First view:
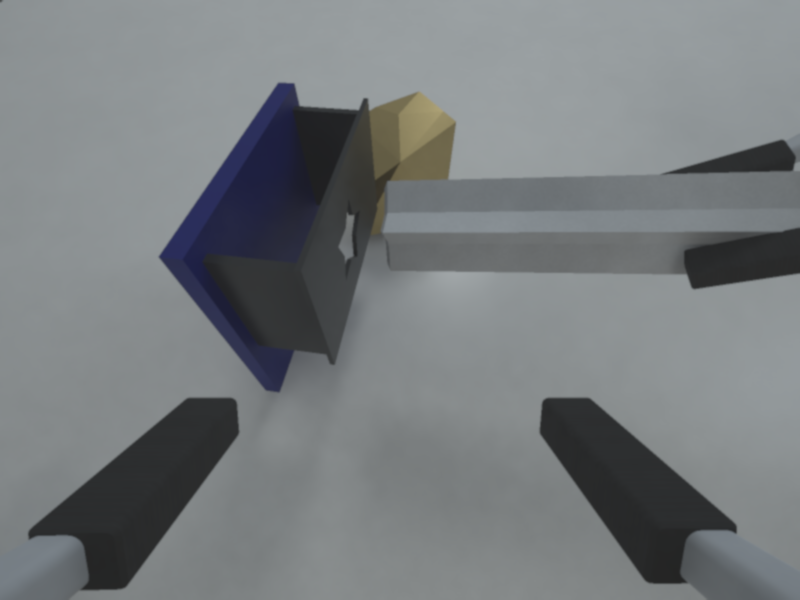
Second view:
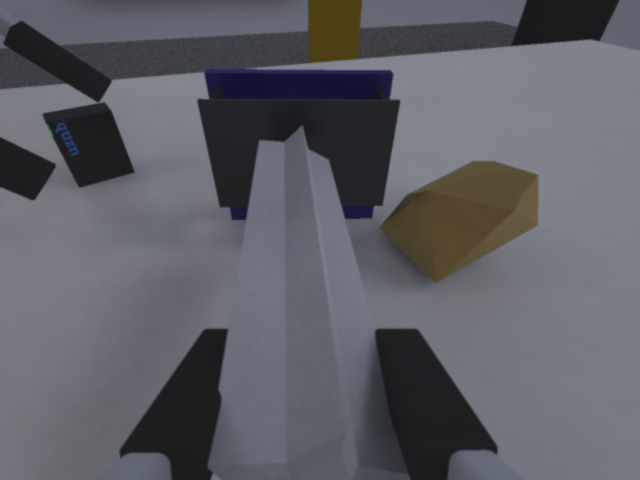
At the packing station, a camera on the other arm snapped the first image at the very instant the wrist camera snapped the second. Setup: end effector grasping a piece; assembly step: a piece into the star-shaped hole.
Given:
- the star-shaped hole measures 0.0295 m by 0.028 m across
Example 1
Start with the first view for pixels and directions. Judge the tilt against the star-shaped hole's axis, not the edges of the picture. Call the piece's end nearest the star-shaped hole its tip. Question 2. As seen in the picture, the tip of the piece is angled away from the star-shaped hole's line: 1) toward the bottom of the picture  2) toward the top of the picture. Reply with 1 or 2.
1
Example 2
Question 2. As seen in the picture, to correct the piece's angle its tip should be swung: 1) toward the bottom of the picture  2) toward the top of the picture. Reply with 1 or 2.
2
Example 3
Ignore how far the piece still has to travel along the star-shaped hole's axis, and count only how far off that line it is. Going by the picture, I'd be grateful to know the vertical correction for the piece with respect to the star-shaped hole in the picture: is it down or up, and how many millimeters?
Down, 5.9 mm
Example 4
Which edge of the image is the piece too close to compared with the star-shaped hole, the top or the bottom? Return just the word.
top
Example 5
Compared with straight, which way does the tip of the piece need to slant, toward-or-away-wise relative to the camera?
Toward the camera
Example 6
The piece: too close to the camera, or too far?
Too close
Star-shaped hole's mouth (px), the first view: (350, 239)
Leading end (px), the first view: (388, 225)
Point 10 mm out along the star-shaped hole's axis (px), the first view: (377, 241)
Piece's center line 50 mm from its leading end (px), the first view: (542, 224)
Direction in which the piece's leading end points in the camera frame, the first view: [-0.99, -0.02, 0.15]
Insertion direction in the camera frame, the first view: [-0.99, -0.11, 0.10]
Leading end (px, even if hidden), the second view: (291, 159)
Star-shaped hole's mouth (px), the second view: (294, 162)
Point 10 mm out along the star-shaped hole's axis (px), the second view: (294, 174)
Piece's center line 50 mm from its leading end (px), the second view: (295, 226)
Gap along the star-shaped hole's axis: 14.4 mm
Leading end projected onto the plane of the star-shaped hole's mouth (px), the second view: (292, 144)
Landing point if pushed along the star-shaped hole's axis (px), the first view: (346, 221)
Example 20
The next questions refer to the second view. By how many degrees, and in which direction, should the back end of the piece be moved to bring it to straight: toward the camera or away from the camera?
6°, away from the camera
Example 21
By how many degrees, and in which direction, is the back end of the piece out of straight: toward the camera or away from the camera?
6°, toward the camera
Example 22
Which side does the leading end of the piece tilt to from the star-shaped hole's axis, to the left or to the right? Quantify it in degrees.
Left, 2°
